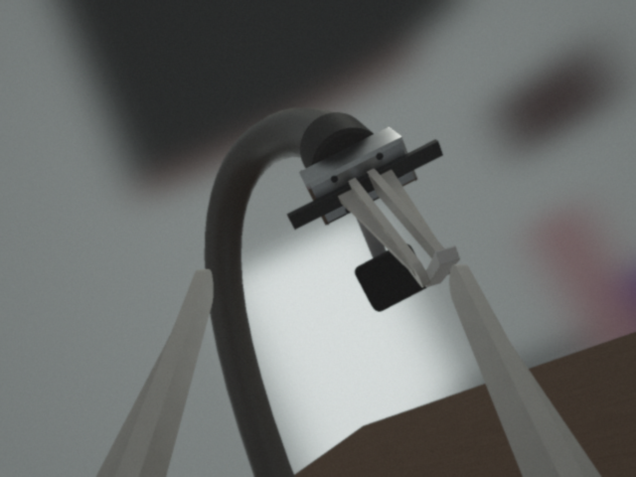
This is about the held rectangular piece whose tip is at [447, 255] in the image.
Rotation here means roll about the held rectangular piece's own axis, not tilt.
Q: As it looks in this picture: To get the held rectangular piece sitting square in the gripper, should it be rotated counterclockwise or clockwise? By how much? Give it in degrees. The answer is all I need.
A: 10° counterclockwise
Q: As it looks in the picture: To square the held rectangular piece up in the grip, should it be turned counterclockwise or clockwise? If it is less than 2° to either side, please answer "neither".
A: counterclockwise
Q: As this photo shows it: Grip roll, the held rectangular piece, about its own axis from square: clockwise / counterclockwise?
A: clockwise
